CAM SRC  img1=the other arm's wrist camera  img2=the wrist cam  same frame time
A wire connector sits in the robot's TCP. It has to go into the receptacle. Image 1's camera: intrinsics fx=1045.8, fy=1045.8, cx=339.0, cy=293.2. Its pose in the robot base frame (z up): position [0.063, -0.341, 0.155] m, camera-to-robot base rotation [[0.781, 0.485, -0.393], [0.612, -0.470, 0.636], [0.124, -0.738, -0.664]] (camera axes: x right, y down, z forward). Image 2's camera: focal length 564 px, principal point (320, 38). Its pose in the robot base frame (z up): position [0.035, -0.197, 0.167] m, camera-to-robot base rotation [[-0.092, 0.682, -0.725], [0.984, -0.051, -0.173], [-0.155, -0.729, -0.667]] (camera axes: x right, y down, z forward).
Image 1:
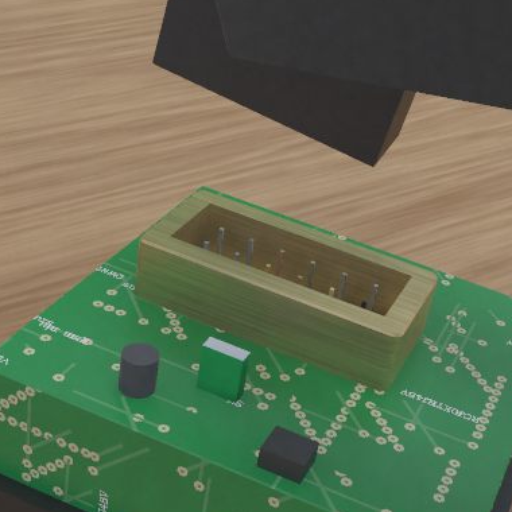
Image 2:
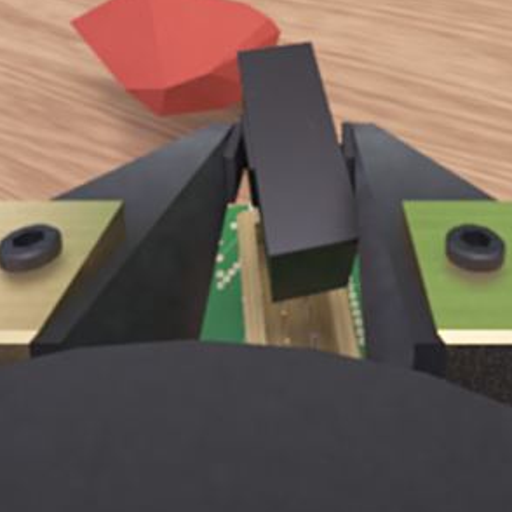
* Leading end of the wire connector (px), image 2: (291, 200)
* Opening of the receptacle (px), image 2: (295, 294)
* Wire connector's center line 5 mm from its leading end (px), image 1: (286, 74)
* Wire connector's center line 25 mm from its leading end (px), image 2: (293, 136)
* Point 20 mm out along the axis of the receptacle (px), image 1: (312, 152)
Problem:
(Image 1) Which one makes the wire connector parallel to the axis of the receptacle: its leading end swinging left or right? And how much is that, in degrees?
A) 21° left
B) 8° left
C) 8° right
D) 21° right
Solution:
C
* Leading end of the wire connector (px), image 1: (278, 101)
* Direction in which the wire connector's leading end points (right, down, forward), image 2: [-0.05, 0.66, 0.75]
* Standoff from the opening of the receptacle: 26.4 mm
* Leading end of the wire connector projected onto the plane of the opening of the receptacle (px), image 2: (293, 262)
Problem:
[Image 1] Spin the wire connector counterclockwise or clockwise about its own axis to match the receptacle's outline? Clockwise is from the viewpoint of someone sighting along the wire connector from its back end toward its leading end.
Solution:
Clockwise
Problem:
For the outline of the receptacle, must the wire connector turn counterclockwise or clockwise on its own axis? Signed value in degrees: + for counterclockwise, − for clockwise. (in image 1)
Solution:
-3
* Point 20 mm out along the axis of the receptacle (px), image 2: (293, 249)
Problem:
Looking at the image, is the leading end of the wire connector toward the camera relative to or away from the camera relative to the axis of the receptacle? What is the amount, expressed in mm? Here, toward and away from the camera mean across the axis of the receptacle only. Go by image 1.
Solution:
Away, 3.1 mm
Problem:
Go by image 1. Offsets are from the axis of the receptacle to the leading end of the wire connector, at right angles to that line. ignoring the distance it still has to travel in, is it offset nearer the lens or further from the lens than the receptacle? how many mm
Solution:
further from the lens, 3.1 mm
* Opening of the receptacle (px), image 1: (292, 256)
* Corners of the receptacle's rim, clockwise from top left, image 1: (169, 236), (210, 203), (412, 276), (384, 316)
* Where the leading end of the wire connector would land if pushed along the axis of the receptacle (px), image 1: (254, 240)
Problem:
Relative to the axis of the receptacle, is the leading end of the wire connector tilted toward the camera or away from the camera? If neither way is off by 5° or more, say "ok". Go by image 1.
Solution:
ok
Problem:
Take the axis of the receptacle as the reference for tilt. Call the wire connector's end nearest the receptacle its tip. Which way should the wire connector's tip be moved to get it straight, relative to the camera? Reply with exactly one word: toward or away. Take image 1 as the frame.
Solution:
toward
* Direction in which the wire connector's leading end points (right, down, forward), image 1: [-0.32, 0.78, 0.55]
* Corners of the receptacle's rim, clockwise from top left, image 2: (254, 222), (313, 213), (345, 383), (271, 398)
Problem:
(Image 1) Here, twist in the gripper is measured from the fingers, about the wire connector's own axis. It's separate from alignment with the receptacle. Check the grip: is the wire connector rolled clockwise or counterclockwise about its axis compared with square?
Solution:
Counterclockwise
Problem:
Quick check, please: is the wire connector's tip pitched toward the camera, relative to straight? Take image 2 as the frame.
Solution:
No
